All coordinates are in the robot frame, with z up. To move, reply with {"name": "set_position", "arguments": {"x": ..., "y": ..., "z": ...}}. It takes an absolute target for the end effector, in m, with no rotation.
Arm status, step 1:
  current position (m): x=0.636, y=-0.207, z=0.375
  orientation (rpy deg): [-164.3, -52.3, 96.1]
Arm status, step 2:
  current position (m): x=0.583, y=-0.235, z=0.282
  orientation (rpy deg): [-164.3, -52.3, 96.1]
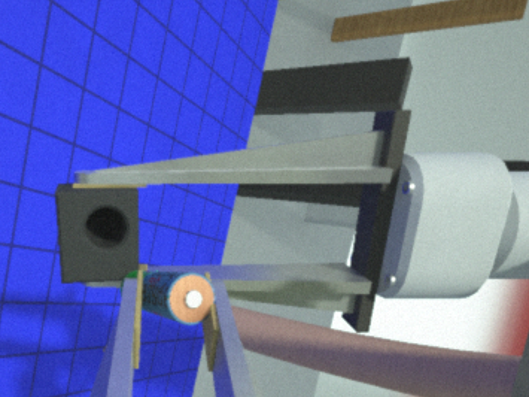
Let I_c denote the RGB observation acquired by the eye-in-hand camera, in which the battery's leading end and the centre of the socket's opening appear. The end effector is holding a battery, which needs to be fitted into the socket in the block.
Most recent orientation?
[-164.3, -52.3, 96.1]

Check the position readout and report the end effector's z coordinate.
0.282

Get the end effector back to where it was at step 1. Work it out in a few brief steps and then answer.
Now at x=0.583, y=-0.235, z=0.282
Move by x=0.053, y=0.028, z=0.093
x: 0.583 + 0.053 = 0.636
y: -0.235 + 0.028 = -0.207
z: 0.282 + 0.093 = 0.375
Answer: {"name": "set_position", "arguments": {"x": 0.636, "y": -0.207, "z": 0.375}}
